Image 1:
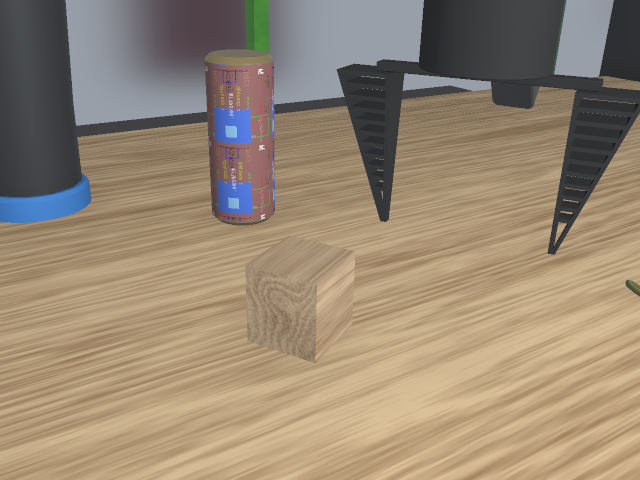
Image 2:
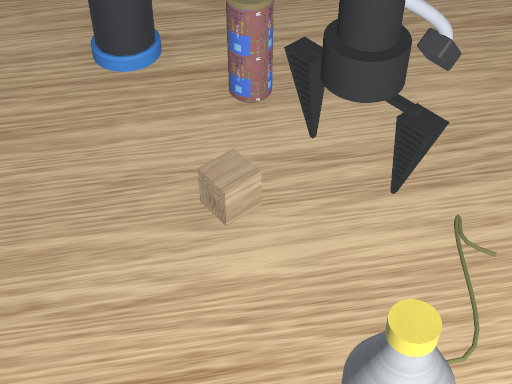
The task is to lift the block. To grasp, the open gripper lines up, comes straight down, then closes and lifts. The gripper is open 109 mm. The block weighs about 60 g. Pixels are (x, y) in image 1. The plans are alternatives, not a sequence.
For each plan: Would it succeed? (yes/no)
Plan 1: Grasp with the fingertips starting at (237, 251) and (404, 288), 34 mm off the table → yes
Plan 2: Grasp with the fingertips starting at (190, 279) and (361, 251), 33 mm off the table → no
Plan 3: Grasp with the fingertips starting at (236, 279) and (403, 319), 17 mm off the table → yes
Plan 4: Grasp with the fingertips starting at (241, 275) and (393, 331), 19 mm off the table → yes
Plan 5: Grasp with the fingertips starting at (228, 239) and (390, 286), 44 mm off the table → yes
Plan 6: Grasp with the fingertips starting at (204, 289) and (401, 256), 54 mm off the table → no
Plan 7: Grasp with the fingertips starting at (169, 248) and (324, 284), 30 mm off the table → no
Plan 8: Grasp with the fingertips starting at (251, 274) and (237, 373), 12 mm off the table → no
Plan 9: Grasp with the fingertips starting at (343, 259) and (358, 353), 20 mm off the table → no
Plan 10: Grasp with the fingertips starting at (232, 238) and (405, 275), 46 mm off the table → yes
